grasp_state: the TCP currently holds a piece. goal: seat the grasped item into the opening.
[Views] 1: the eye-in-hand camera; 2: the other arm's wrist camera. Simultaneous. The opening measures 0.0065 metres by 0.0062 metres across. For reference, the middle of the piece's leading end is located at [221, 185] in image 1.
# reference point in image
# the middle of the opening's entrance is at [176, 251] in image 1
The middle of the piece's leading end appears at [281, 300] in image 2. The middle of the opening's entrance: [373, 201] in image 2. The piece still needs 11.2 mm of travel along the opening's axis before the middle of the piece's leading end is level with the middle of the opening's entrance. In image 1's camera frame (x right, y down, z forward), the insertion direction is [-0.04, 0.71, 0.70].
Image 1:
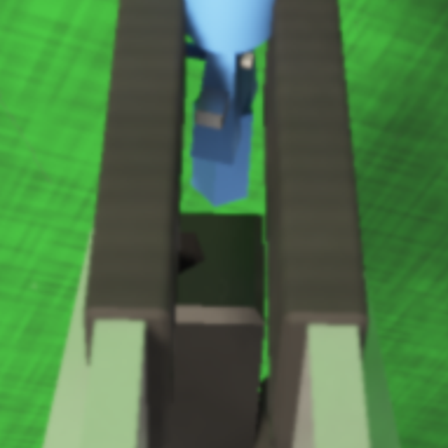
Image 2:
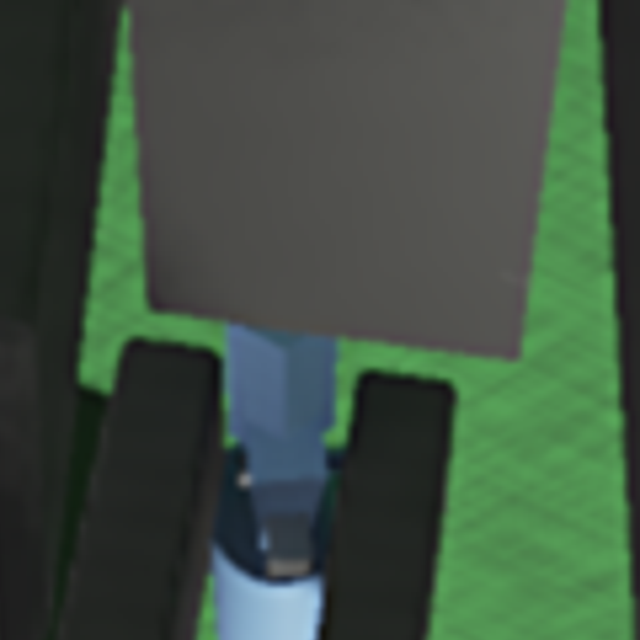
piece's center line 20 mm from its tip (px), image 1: [228, 45]
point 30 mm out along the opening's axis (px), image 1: [177, 55]
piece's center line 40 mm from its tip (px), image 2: [278, 621]
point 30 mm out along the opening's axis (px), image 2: [360, 479]
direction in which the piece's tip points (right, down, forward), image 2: [0.05, -0.68, -0.73]
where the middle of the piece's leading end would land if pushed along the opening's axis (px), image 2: [282, 186]
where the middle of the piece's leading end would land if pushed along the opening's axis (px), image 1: [218, 251]

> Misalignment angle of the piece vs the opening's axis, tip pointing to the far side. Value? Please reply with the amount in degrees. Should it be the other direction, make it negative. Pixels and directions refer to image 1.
0

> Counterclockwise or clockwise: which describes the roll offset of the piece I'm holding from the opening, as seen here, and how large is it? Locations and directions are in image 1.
Clockwise, 14°.

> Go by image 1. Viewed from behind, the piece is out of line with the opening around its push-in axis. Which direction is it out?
Clockwise

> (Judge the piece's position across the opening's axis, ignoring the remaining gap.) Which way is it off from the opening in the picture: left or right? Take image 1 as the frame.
Right
